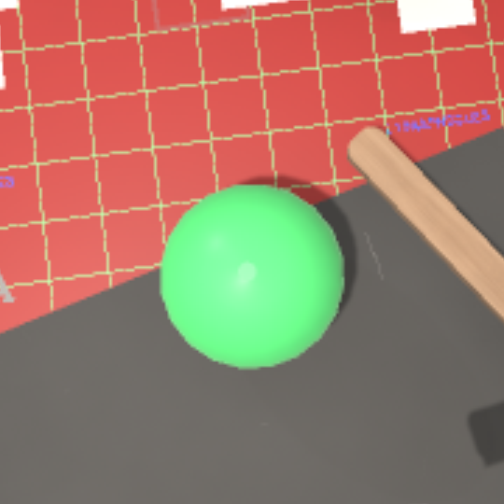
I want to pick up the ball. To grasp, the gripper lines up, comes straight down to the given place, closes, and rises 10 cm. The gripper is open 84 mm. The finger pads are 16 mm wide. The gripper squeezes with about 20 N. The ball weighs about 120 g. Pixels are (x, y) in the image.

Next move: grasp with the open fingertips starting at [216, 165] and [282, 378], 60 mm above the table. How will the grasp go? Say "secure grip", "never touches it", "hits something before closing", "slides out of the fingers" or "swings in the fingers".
slides out of the fingers
